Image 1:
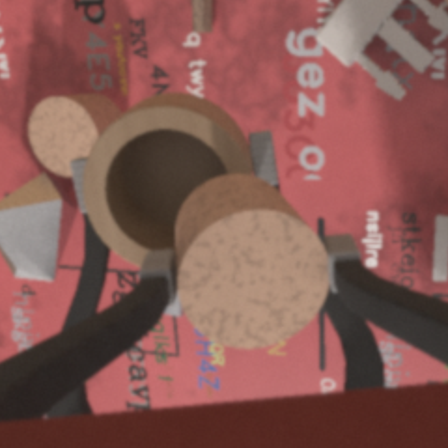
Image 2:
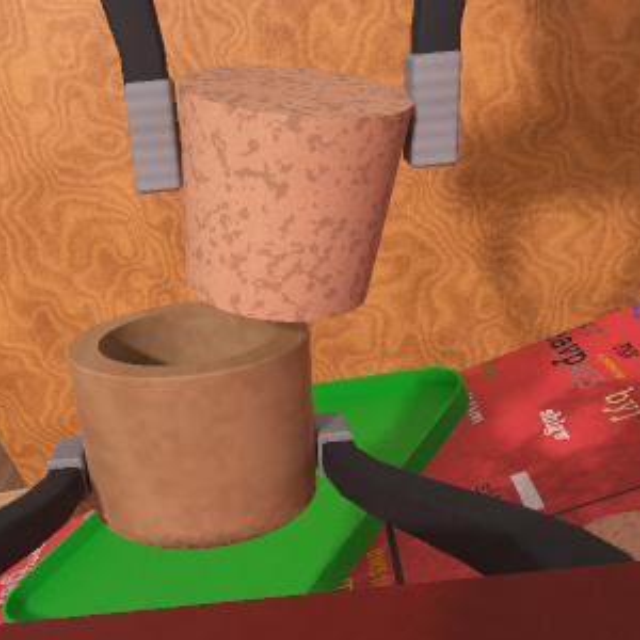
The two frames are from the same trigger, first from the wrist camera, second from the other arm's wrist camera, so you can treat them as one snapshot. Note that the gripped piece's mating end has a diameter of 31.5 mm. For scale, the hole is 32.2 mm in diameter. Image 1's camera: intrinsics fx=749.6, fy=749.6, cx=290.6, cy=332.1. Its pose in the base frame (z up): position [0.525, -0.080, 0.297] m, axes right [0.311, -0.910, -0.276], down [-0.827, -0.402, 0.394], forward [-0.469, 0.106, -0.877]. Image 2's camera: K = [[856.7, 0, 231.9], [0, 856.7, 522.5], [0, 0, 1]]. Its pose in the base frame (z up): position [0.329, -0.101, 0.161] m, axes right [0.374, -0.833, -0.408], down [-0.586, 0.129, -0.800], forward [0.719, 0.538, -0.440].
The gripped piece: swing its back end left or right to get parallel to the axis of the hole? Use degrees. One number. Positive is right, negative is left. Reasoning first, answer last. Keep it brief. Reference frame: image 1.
Leading end at (235, 231)
20 mm back along its center line: (248, 265)
If it were straight, that would be at (233, 255)
The difference has a component of 14.7 px right
At about 4.46 px/mm, that's 14.7 / 4.46 = 3.3 mm
Its back end leans asin(3.3 / 20) = 9° that way, so its leading end points left
Answer: -9
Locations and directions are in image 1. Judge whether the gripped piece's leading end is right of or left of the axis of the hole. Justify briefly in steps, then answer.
Leading end at (235, 231), hole at (168, 193)
Gap along the axis ≈ 10.0 mm
Pushed straight in, it lands at (235, 220)
Its miss has a component of 65.5 px right
Scale that way ≈ 3.89 px/mm
Offset = 65.5 / 3.89 = 16.8 mm
Answer: right
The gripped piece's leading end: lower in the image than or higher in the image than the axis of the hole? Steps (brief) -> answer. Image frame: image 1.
Leading end at (235, 231), hole at (168, 193)
Gap along the axis ≈ 10.0 mm
Pushed straight in, it lands at (235, 220)
Its miss has a component of 28.3 px down in the image
Scale that way ≈ 3.82 px/mm
Offset = 28.3 / 3.82 = 7.4 mm
Answer: lower
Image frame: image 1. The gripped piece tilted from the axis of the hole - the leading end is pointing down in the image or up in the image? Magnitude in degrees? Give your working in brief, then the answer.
Leading end at (235, 231)
20 mm back along its center line: (248, 265)
If it were straight, that would be at (233, 255)
The difference has a component of 10.7 px down in the image
At about 4.25 px/mm, that's 10.7 / 4.25 = 2.5 mm
Its back end leans asin(2.5 / 20) = 7° that way, so its leading end points up in the image
Answer: up, 7°
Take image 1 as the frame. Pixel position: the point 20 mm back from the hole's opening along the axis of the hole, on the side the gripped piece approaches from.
(160, 213)
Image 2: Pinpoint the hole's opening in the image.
(187, 334)
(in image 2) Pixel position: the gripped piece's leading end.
(276, 282)
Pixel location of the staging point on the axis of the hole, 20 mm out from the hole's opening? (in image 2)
(174, 217)
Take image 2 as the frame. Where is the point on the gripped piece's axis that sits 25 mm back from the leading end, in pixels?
(293, 117)
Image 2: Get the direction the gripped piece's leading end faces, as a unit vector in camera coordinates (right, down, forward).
[-0.07, 0.79, 0.61]
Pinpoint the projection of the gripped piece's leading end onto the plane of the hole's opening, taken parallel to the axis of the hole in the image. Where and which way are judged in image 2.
(280, 342)
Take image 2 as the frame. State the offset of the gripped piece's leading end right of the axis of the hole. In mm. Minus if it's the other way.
+15.9
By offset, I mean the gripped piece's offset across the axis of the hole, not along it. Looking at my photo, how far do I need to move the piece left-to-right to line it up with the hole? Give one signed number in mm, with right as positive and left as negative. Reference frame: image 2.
-15.9 mm
